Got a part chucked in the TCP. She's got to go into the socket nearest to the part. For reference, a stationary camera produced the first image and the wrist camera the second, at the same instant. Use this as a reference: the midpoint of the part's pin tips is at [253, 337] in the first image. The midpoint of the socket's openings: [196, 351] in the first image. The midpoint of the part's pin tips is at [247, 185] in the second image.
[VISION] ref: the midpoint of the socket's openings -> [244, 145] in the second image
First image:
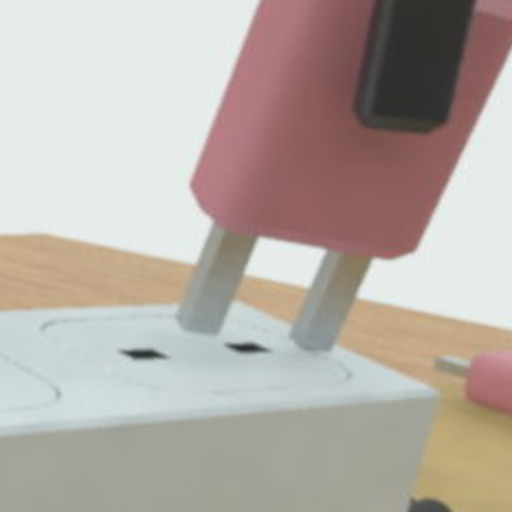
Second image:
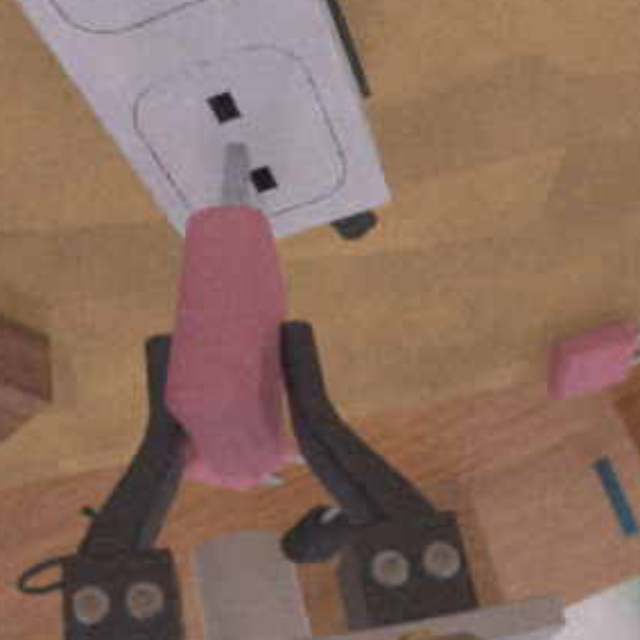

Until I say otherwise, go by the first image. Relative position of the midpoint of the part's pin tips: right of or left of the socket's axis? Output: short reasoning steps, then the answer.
Tip at [253, 337], socket at [196, 351]
Gap along the axis ≈ 2.8 mm
Pushed straight in, it lands at [249, 354]
Its miss has a component of 52.0 px right
Scale that way ≈ 6.26 px/mm
Offset = 52.0 / 6.26 = 8.3 mm
So: Right
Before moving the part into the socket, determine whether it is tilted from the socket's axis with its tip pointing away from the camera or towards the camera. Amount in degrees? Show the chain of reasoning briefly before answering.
If it were straight, the part would be seen about 76° from end-on
It's seen about 72° from end-on
Its back end leans 76 - 72 = 4° towards the camera, so its tip points away from the camera
So: Away, 4 degrees
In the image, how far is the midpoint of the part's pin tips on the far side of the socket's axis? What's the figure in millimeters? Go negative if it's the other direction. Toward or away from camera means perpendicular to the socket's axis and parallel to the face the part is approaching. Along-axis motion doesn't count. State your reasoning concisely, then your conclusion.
The first image: tip at [253, 337], socket at [196, 351]
The second image: tip at [247, 185], socket at [244, 145]
Let g be the gap along the axis, d the offset away from the first image's camera, and s the offset to the right in the first image
s ≈ 8.3 mm
In the first image it looks 3.7 mm out along the axis: 0.97 g + 0.26 d = 3.7
In the second image it looks -0.3 mm across the axis (right is positive): 0.88 d - 0.47 s = -0.3
Solving: g = 2.7 mm, d = 4.1 mm
So: 4.1
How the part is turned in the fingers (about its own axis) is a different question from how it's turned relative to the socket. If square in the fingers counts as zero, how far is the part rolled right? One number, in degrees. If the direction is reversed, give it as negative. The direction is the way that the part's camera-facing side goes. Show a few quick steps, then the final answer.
Across its tip, its midline runs from [178, 326] to [324, 348]
Square in the fingers, that would run from [173, 319] to [330, 355]
So it's rolled about 11° right
So: 11
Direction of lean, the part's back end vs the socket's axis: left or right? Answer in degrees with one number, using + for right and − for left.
10
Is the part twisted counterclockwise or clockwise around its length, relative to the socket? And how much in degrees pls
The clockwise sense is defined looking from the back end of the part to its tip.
Clockwise, 12 degrees
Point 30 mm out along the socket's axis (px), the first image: [236, 160]
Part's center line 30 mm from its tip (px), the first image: [329, 160]
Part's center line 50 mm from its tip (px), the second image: [230, 401]
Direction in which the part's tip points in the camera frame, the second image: [0.04, -0.88, 0.47]
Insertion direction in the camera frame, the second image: [-0.10, -0.81, 0.57]
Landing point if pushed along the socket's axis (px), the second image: [246, 177]
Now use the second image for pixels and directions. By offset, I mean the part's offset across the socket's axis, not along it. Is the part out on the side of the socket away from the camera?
Yes
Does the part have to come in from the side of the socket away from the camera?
Yes
